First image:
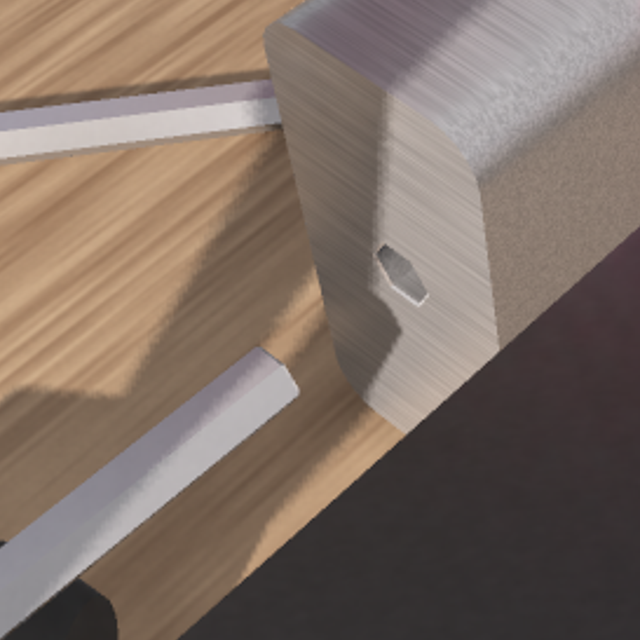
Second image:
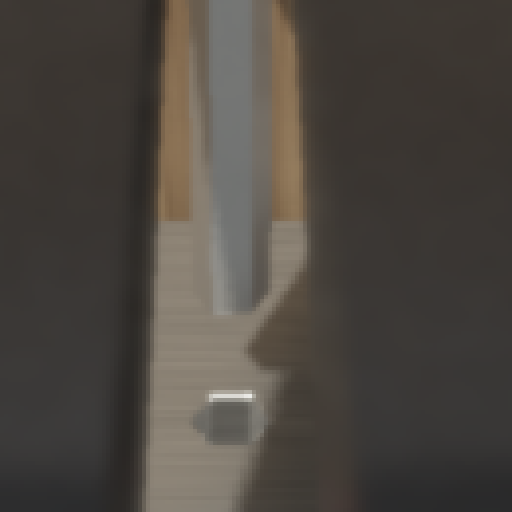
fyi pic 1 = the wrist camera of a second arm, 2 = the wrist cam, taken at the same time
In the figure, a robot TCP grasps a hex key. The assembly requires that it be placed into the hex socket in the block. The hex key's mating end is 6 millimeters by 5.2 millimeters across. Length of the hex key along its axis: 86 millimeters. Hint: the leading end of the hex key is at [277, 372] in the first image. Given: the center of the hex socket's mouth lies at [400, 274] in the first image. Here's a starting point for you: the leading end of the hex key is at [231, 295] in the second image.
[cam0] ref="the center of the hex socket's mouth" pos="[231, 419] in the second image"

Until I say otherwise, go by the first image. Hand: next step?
It's lined up and straight, so slide it straight in.
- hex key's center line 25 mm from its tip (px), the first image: [23, 576]
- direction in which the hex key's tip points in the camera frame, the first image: [0.64, -0.57, 0.52]
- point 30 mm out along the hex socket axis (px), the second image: [229, 129]
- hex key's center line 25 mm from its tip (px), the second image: [230, 30]
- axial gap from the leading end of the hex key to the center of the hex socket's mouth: 13.7 mm
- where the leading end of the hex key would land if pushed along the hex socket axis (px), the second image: [231, 419]
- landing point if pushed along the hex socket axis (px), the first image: [399, 274]
